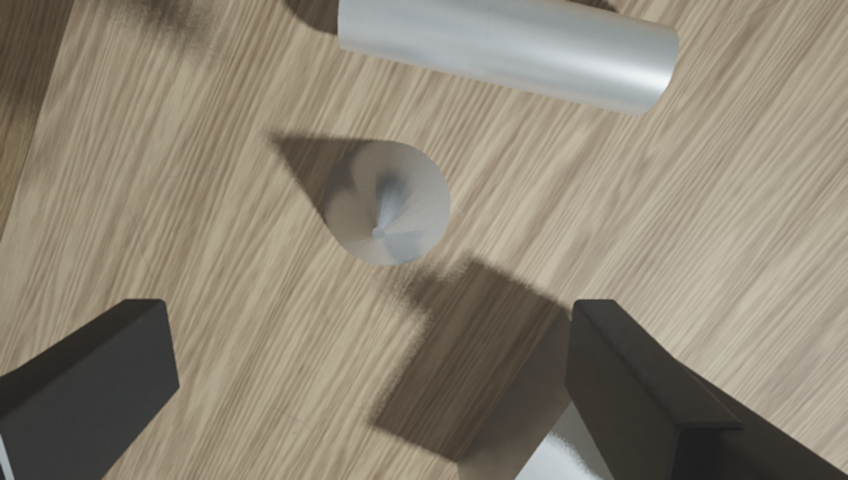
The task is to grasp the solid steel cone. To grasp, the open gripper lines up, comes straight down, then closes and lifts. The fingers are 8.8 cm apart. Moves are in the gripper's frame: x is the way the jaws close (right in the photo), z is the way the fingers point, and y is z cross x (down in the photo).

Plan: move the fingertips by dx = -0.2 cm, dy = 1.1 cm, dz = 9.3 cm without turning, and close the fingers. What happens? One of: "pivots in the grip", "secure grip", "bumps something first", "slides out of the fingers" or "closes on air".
slides out of the fingers

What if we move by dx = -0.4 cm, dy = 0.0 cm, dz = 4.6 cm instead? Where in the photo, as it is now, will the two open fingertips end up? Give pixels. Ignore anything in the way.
(237, 272) and (509, 272)

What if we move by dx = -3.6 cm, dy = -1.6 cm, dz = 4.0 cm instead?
(115, 229) and (411, 230)
